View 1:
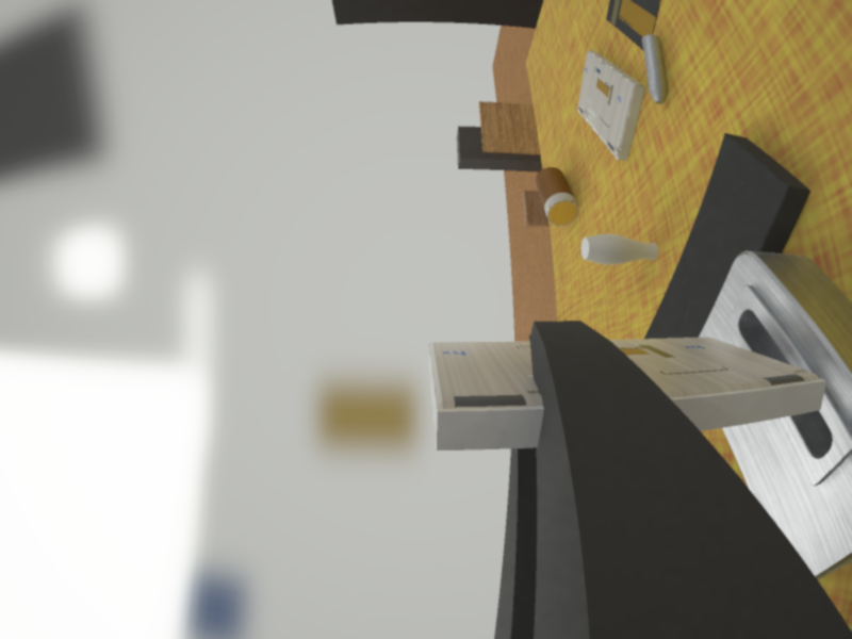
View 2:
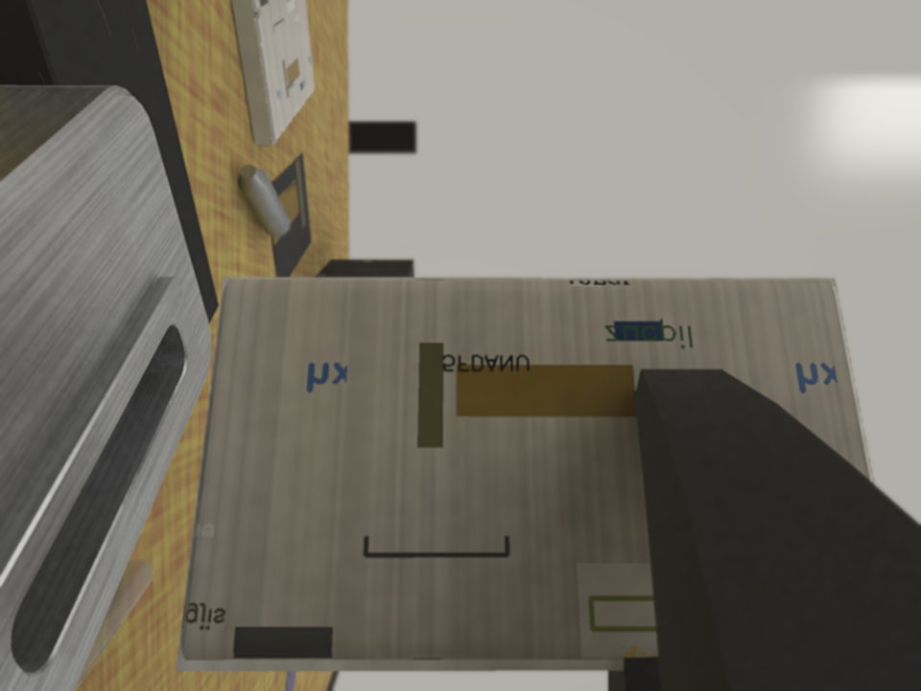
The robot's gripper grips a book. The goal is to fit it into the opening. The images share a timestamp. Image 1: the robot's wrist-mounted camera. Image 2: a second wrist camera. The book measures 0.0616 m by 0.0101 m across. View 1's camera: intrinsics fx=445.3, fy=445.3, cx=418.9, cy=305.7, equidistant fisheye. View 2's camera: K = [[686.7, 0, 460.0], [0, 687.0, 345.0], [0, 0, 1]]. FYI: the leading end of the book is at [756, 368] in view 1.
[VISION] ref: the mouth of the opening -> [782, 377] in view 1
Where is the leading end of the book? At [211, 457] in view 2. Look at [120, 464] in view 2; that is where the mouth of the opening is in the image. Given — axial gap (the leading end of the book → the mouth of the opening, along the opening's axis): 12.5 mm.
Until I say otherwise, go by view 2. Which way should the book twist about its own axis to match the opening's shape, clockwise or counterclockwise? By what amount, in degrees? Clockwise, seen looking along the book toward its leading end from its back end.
32.0° clockwise
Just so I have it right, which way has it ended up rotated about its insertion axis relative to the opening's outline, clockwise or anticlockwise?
Anticlockwise
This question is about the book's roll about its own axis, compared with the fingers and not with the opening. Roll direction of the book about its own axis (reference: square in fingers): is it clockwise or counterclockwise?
counterclockwise
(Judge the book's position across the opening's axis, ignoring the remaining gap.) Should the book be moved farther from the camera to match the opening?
No
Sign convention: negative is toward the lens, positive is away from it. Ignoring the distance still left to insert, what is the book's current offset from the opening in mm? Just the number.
3.8
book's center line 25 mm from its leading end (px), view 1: [697, 373]
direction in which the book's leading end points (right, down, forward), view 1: [1.00, 0.00, 0.00]
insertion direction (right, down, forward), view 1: [1.00, 0.00, 0.00]
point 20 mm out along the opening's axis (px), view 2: [250, 464]
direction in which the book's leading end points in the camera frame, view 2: [-1.00, 0.00, 0.00]
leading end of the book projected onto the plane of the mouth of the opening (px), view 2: [132, 457]
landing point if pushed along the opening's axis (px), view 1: [780, 365]
